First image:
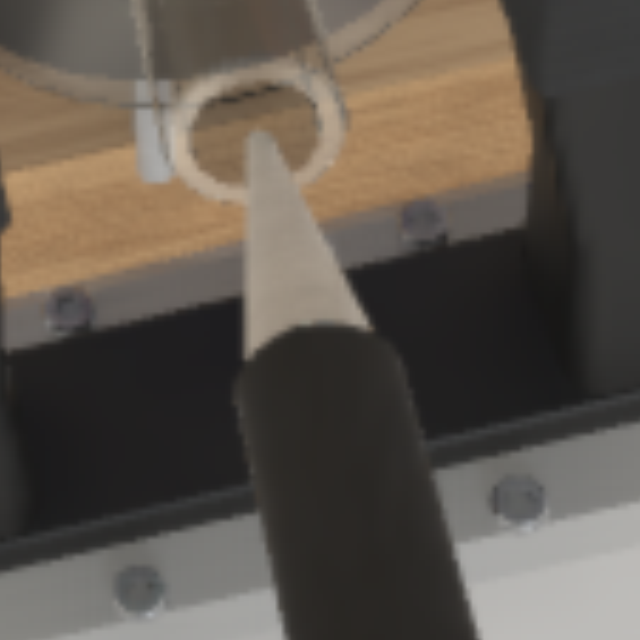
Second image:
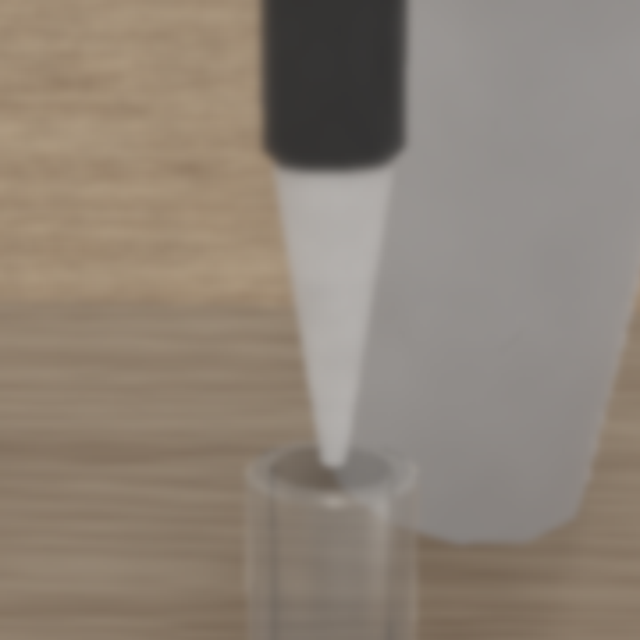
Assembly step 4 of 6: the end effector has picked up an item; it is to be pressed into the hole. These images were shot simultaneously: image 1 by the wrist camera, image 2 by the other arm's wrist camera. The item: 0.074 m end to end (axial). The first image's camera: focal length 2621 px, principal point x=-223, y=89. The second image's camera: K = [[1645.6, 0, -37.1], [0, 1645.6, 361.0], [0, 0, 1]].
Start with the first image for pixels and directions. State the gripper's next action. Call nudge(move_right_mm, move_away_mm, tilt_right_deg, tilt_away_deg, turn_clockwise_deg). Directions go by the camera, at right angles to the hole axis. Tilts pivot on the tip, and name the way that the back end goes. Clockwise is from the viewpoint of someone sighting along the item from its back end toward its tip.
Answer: nudge(-0.1, 0.0, 0, 0, 0)
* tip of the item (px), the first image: x=258, y=139
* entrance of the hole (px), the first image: x=255, y=134
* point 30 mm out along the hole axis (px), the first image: x=346, y=502
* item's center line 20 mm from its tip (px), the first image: x=316, y=372
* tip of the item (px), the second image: x=333, y=461
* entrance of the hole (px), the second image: x=331, y=467
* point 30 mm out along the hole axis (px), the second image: x=331, y=8
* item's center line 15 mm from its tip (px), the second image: x=333, y=240
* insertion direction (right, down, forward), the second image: [0.07, 0.95, 0.30]
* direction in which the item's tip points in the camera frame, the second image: [0.07, 0.95, 0.30]
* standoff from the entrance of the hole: 0 mm
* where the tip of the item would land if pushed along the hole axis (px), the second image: x=333, y=468
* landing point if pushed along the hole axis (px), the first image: x=257, y=134
